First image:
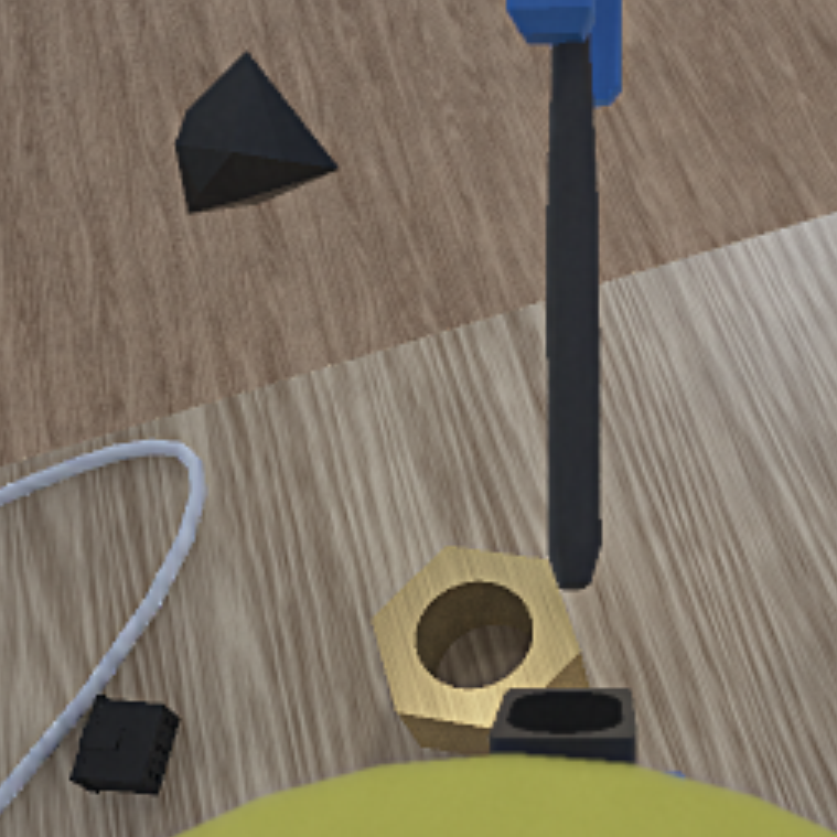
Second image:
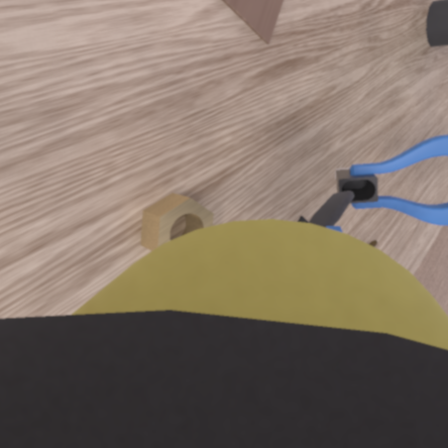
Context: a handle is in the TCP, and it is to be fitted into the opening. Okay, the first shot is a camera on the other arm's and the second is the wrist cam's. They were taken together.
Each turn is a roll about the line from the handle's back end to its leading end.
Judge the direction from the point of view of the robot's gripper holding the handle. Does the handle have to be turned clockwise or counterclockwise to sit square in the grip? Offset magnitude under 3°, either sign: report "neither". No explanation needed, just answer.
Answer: Clockwise
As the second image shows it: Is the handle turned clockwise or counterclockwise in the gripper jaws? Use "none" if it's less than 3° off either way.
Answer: Counterclockwise
